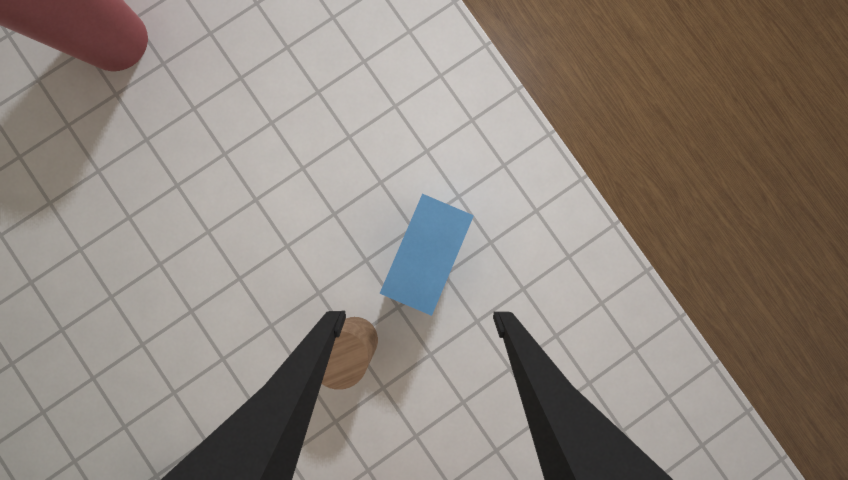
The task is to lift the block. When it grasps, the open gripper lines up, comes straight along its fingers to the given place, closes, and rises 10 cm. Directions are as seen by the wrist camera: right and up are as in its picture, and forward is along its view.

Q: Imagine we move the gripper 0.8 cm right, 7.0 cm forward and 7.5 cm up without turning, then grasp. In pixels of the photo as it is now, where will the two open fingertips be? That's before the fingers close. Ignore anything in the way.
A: (381, 180) and (482, 181)

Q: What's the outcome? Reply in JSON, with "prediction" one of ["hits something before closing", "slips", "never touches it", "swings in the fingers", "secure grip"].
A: {"prediction": "never touches it"}

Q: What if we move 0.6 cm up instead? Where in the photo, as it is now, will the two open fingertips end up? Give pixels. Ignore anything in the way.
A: (345, 301) and (492, 301)

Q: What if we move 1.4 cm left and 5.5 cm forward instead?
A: (344, 294) and (453, 294)

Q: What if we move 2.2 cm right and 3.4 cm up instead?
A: (392, 240) and (539, 241)

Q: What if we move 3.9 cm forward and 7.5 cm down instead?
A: (361, 427) and (479, 427)
